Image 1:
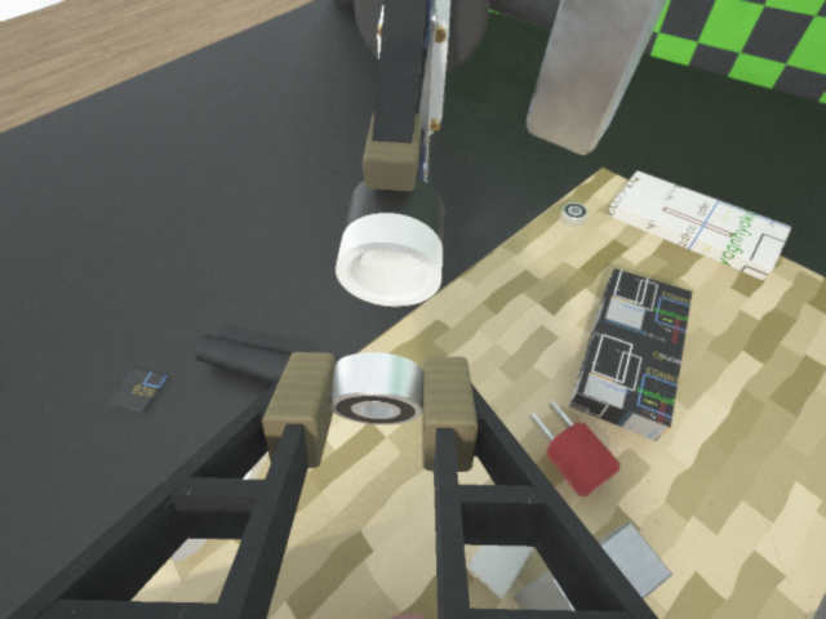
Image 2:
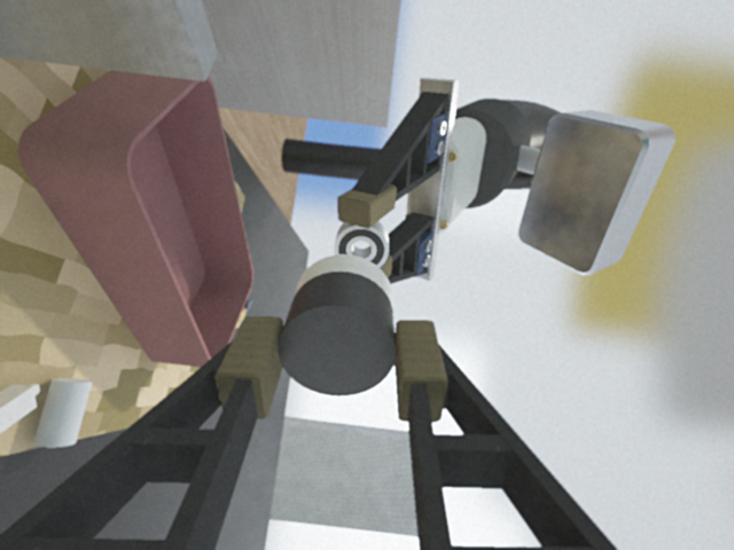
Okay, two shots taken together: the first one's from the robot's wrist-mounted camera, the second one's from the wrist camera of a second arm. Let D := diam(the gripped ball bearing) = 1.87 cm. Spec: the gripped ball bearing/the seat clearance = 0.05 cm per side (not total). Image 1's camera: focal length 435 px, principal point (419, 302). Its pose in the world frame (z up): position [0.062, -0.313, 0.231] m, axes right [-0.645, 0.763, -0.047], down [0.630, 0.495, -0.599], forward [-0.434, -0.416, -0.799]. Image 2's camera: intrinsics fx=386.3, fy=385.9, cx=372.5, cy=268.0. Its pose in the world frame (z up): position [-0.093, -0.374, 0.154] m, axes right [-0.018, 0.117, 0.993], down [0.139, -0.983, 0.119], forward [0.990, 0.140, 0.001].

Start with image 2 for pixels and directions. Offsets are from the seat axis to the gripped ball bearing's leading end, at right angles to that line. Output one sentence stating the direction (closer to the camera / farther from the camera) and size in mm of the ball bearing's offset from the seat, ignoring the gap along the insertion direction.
The ball bearing is 1.5 mm closer to the camera.

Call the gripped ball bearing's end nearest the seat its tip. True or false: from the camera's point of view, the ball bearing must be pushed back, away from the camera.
True

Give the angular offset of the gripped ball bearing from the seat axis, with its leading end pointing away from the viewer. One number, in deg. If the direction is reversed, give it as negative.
2

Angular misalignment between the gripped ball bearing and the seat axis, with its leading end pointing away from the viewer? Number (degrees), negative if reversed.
2

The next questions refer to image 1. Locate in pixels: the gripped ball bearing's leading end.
(379, 373)

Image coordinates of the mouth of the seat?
(388, 277)

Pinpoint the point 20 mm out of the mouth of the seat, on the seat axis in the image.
(379, 347)

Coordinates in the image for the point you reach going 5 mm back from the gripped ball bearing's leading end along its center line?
(377, 395)

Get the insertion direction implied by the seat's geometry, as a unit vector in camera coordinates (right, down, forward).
[0.07, -0.83, 0.55]

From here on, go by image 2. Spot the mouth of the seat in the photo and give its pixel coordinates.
(344, 296)

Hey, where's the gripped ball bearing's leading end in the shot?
(361, 250)

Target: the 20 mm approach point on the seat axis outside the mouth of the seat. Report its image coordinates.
(348, 263)

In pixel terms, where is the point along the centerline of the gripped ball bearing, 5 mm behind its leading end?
(361, 243)

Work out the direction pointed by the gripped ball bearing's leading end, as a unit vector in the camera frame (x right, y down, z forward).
[0.00, 0.50, -0.86]

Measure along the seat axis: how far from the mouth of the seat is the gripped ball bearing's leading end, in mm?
28.0 mm

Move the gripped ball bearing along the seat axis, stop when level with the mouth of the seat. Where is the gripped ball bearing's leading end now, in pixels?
(358, 293)

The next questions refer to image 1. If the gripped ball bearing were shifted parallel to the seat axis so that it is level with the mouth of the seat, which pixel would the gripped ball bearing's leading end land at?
(393, 268)
